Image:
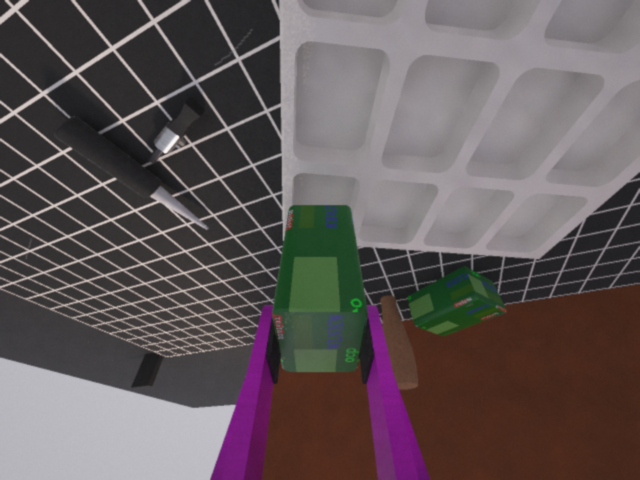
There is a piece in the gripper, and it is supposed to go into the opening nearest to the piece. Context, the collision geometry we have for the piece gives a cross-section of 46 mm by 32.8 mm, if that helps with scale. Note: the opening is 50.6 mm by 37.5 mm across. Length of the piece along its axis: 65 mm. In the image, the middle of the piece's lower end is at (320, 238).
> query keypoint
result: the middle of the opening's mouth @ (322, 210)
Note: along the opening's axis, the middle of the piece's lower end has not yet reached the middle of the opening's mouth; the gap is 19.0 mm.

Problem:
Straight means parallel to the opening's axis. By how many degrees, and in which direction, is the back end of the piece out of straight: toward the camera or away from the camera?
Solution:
8°, toward the camera
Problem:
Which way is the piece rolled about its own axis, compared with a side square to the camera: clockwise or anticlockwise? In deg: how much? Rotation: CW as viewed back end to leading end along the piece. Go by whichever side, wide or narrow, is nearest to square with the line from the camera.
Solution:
0°
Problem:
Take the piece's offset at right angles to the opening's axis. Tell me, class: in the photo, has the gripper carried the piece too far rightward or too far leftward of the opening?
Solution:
It has carried it too far leftward.
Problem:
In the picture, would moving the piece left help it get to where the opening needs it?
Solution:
No
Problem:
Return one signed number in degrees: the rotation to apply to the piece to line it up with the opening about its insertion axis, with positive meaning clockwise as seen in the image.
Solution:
5
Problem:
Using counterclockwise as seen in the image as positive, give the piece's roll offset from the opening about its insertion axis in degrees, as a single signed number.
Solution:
5
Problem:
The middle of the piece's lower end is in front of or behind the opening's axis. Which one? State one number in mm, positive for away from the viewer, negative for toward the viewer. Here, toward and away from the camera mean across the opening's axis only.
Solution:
4.2
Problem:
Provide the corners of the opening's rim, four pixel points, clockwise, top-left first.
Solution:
(292, 172), (362, 177), (346, 240), (291, 236)
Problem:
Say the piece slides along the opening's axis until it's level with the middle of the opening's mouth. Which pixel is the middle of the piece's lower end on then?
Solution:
(320, 215)
